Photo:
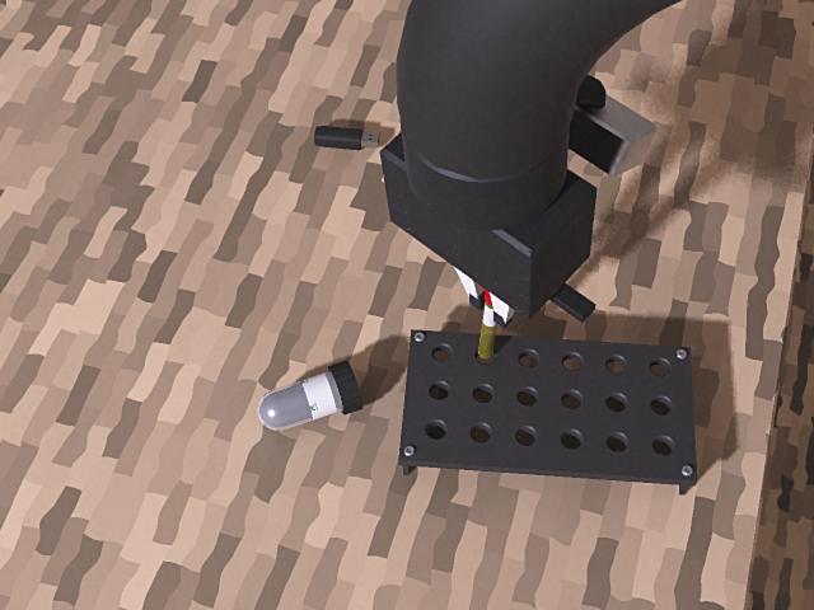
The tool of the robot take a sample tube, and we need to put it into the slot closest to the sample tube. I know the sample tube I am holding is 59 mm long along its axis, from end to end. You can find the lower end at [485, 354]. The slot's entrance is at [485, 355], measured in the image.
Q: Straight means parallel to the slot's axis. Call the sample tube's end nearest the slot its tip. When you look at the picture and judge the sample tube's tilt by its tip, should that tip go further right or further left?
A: The tip should go further right.
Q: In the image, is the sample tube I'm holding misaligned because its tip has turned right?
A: No
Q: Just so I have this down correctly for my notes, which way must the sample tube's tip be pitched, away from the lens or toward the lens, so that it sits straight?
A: Away
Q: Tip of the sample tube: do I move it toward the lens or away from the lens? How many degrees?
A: Away from the lens, 9°
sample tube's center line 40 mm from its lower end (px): [492, 308]
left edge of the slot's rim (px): [476, 354]
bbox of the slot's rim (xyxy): [476, 347, 494, 363]
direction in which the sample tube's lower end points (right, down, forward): [-0.05, 0.67, 0.74]
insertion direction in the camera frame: [0.02, 0.55, 0.84]
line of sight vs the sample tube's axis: 40 deg
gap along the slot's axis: 2.6 mm
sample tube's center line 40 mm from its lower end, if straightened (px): [488, 316]
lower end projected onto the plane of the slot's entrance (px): [485, 356]
